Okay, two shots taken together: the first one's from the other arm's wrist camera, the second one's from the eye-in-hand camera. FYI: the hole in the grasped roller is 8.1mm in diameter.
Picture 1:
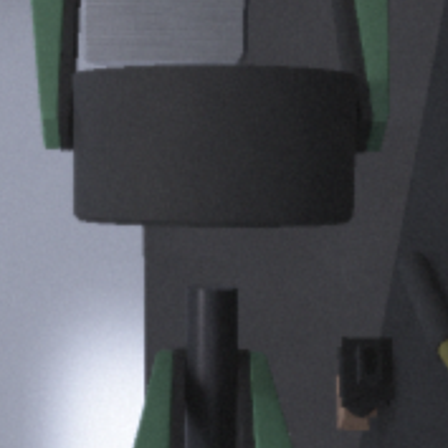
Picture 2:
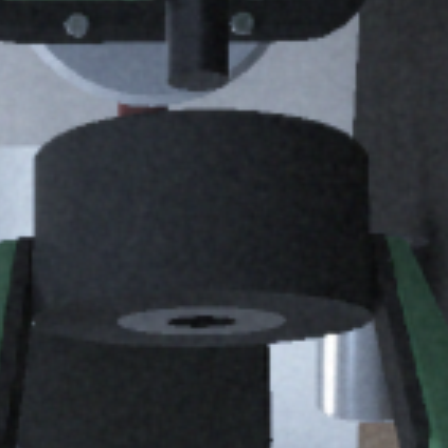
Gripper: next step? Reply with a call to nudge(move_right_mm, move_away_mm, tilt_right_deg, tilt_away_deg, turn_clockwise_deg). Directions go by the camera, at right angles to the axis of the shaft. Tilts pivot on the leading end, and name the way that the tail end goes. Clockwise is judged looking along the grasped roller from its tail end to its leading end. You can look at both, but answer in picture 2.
nudge(-0.1, -0.1, 0, 0, 0)
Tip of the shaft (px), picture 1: (211, 287)
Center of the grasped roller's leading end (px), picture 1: (213, 220)
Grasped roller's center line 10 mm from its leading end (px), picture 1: (213, 148)
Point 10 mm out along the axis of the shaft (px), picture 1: (212, 217)
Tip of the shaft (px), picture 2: (198, 81)
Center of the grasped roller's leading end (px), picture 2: (199, 157)
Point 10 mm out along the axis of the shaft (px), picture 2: (199, 161)
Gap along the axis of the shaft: 10 mm
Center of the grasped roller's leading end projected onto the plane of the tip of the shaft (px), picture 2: (199, 81)
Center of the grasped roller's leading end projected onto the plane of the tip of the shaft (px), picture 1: (212, 287)
